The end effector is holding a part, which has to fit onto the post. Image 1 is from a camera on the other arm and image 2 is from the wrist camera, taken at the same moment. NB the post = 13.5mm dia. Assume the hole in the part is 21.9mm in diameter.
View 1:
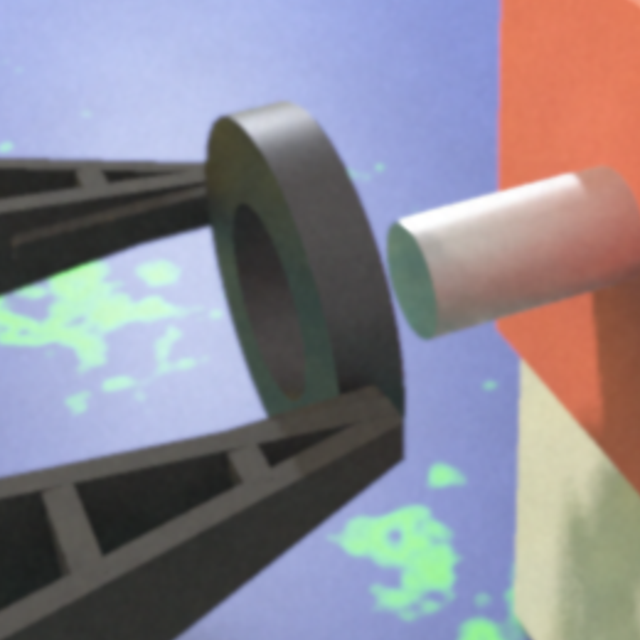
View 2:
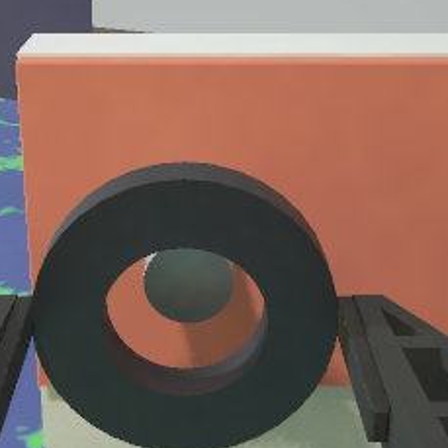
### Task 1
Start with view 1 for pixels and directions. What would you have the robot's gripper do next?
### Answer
It's lined up and straight, so push it straight on.
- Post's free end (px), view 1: [410, 281]
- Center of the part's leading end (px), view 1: [328, 285]
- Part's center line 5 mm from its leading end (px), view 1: [285, 298]
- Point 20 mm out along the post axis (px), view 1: [239, 330]
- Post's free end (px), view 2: [188, 283]
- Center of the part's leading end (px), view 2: [185, 299]
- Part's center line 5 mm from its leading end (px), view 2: [184, 317]
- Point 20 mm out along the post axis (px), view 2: [187, 352]
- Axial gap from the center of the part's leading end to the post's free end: 9 mm
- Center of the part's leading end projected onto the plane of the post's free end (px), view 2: [185, 270]
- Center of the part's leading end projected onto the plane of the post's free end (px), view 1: [408, 263]
